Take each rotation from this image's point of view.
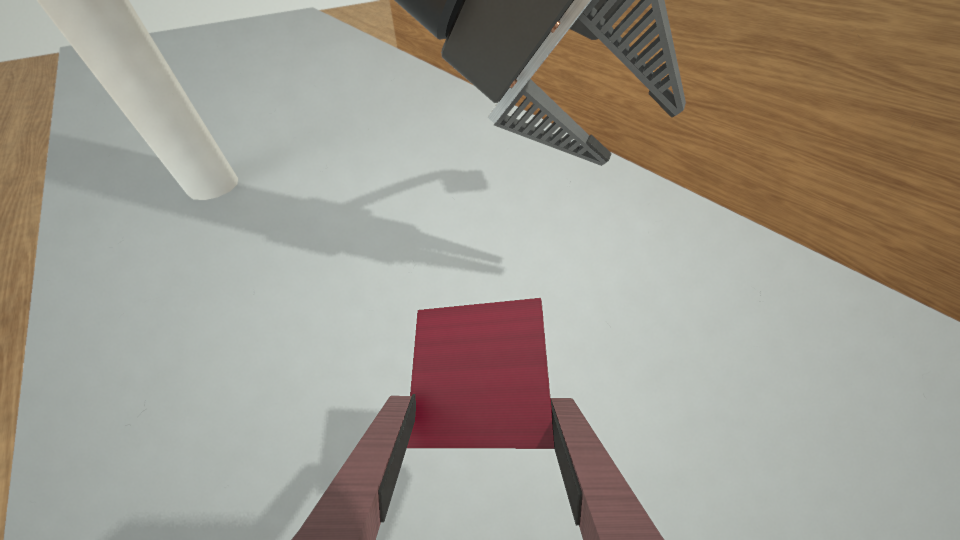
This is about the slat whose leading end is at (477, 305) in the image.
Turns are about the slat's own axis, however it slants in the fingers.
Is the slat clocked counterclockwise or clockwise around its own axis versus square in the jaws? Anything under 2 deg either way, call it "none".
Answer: Counterclockwise

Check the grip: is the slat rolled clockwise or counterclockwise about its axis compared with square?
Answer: Counterclockwise
